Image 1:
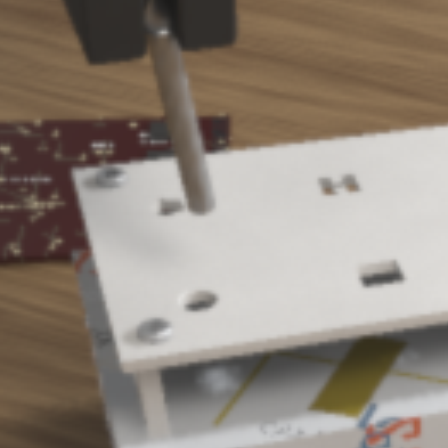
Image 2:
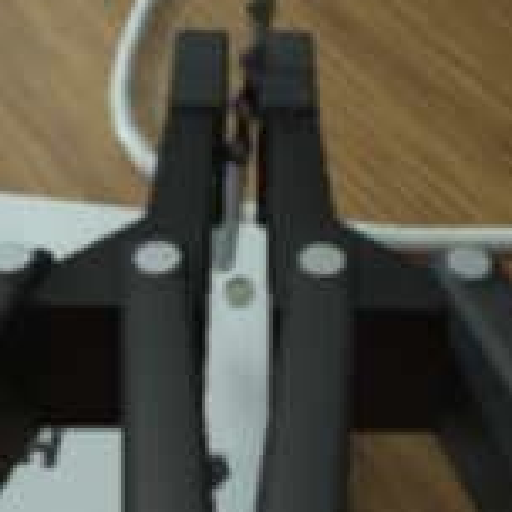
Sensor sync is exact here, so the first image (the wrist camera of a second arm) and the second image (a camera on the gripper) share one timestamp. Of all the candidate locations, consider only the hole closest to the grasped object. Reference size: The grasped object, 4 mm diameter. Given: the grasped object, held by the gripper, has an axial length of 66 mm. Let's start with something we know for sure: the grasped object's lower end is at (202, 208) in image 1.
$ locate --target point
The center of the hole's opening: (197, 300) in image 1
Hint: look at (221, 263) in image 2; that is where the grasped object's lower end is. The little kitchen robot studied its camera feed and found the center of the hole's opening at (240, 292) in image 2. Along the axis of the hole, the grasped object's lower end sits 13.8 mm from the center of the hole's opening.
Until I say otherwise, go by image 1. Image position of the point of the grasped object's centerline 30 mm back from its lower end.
(158, 22)

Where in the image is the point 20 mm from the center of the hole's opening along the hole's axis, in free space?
(178, 180)

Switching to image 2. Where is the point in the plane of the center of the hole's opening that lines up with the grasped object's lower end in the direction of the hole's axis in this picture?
(221, 302)

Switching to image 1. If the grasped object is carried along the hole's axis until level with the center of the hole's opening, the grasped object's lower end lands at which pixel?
(215, 289)

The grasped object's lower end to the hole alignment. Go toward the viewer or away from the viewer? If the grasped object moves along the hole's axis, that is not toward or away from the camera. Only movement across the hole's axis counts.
toward

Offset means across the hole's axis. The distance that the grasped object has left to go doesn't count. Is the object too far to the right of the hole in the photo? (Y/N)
Y

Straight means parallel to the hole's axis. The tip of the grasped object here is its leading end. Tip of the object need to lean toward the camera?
Yes

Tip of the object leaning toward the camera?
No

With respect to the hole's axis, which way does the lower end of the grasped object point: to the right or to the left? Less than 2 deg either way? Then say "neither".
right

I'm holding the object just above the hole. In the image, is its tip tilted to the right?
Yes
